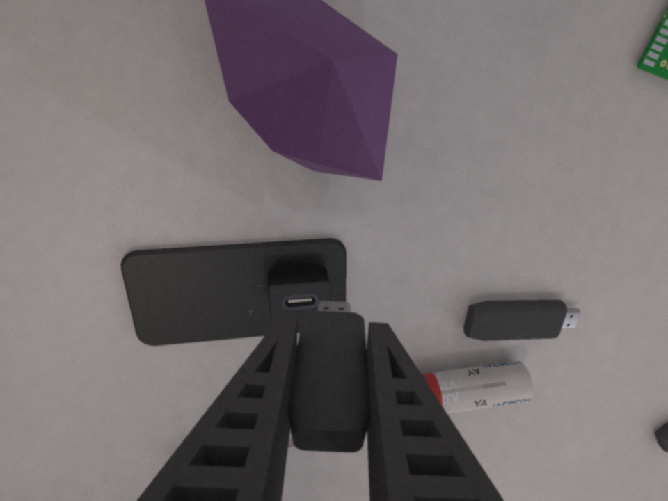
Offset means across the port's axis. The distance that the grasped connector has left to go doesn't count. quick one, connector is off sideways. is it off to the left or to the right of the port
to the right

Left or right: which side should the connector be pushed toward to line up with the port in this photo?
left

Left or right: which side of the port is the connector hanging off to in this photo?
right

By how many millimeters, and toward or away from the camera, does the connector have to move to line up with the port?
8 mm away from the camera.

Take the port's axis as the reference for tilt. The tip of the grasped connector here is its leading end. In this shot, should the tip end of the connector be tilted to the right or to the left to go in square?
It should be tilted to the left.

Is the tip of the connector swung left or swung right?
It's swung right.

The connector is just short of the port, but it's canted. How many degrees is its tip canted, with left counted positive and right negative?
-10°
